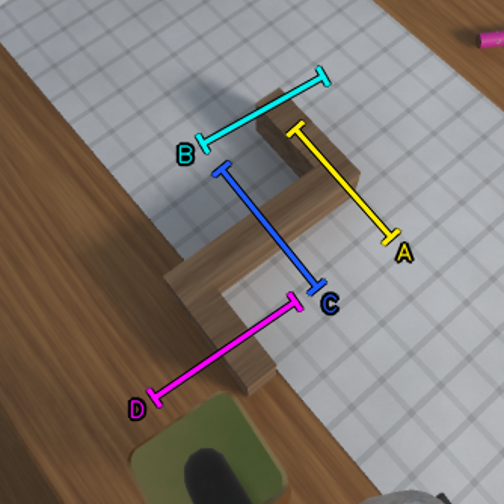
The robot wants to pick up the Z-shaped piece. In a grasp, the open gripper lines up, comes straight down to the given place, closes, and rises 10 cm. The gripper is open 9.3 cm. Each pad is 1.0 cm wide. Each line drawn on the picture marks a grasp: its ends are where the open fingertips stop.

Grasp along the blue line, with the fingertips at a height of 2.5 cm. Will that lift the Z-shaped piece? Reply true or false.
true
